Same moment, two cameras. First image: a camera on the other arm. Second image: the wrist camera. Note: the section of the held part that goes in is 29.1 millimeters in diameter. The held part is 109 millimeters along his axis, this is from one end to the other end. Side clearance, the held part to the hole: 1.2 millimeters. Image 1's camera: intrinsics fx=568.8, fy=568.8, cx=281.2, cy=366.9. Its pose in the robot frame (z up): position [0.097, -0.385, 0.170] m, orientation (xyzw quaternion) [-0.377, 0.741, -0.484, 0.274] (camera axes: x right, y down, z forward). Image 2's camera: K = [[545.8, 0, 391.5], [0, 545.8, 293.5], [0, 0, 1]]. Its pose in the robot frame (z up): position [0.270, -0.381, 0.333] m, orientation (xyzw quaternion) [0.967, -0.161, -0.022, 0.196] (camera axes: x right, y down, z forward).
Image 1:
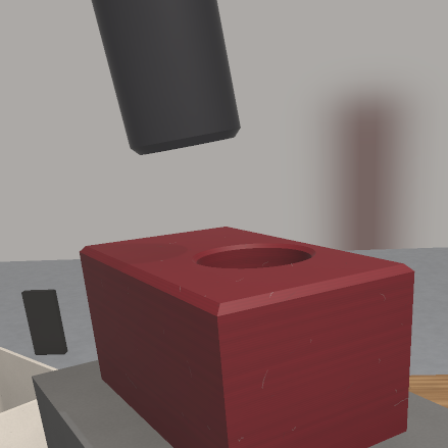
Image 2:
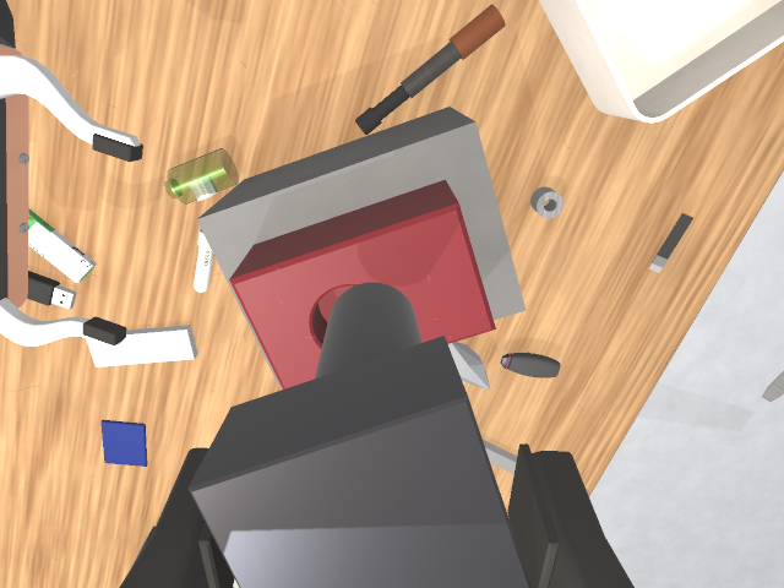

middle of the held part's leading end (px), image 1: [187, 146]
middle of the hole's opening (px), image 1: [253, 254]
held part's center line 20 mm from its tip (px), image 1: [168, 60]
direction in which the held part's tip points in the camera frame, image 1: [0.17, 0.90, 0.39]
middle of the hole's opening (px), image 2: [352, 324]
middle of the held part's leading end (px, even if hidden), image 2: [372, 322]
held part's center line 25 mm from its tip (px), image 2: [372, 349]
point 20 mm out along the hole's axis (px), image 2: [349, 348]
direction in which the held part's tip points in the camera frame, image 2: [-0.04, -0.26, 0.96]
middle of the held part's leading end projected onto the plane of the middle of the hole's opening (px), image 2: [373, 290]
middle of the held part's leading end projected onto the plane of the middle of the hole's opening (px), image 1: [198, 253]
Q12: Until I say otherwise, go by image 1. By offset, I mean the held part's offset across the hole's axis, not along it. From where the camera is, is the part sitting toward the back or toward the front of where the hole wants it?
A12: back
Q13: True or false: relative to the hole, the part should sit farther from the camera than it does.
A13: False
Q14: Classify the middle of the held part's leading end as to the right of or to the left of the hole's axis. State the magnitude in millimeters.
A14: 15.3 mm left
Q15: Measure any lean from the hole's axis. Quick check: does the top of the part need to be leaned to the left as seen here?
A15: No.
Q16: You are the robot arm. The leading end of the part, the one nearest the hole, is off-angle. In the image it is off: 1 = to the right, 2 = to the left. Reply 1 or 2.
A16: 1
